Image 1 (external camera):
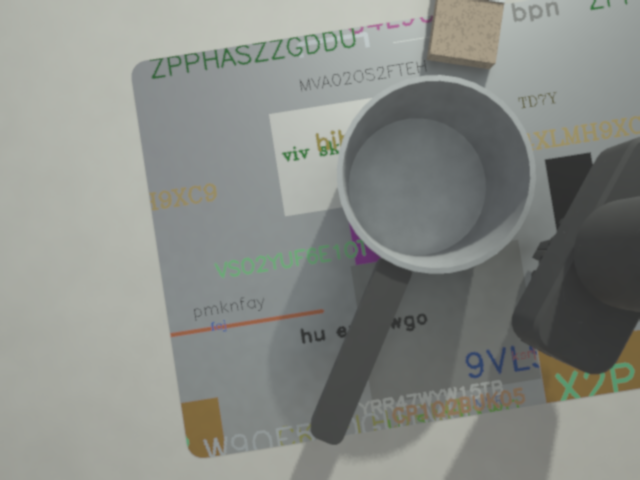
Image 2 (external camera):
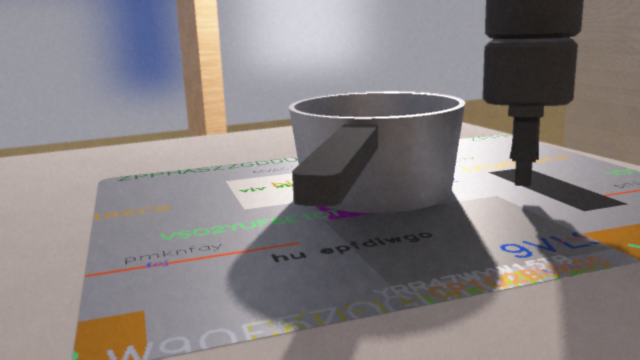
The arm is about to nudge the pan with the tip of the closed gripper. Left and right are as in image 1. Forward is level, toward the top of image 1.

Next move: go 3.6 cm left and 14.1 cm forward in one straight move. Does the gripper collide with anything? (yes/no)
yes
